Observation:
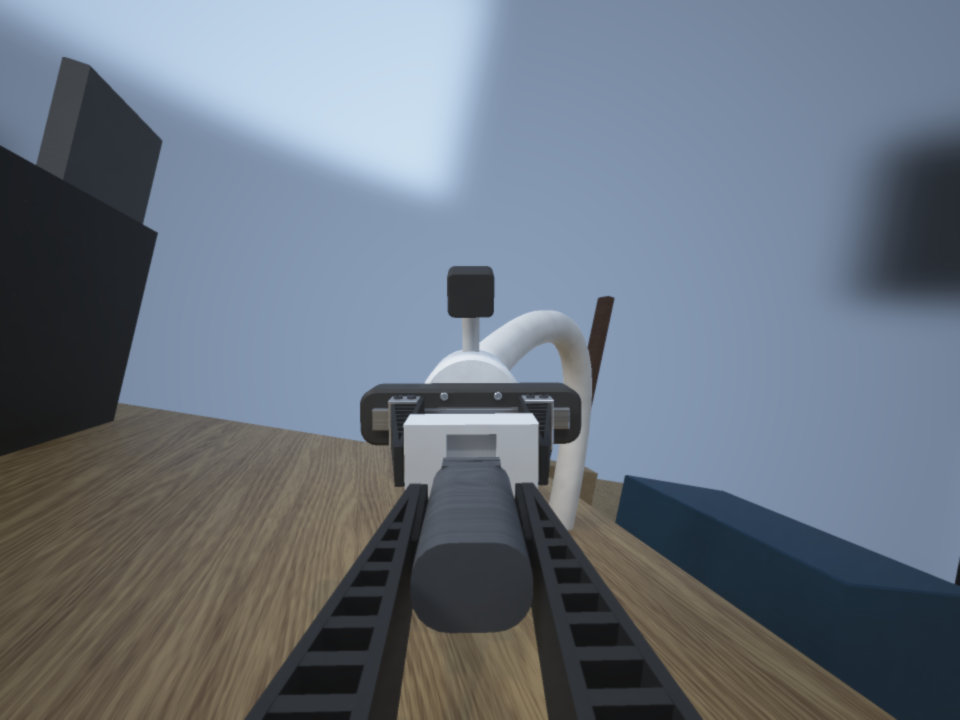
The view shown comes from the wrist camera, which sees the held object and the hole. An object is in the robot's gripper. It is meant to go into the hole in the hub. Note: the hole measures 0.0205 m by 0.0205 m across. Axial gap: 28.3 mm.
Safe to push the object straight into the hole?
Yes. It's lined up and straight, so slide it straight in.
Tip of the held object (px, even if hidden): (471, 483)
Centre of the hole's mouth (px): (471, 459)
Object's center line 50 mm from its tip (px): (471, 563)
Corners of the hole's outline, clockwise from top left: (445, 434), (496, 434), (496, 483), (446, 484)
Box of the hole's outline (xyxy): [445, 434, 496, 484]
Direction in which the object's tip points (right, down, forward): [-0.02, -0.09, 1.00]
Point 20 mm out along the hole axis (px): (471, 476)
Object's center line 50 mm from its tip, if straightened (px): (471, 563)
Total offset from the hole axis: 0.05 cm
